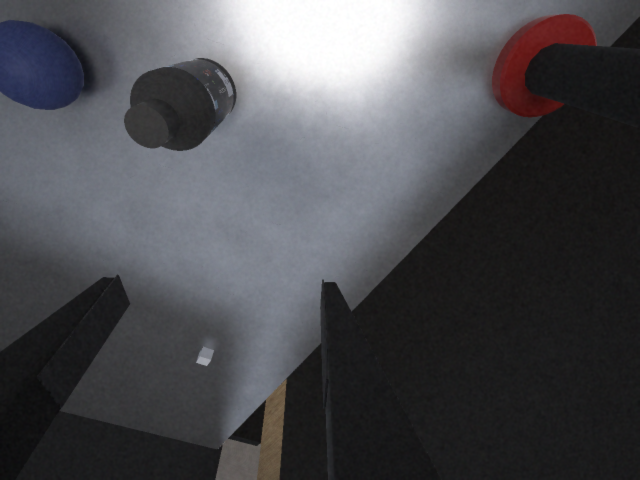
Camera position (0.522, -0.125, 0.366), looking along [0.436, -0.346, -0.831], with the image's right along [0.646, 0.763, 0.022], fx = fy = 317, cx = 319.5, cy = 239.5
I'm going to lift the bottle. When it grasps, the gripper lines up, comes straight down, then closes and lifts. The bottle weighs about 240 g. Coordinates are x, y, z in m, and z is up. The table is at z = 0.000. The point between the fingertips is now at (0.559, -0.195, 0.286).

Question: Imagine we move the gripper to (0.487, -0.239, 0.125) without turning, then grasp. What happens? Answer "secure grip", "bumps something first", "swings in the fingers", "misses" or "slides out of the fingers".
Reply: secure grip

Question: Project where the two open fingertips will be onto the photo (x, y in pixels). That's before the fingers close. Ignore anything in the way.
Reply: (110, 106) and (203, 110)

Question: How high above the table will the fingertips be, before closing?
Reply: 0.125 m
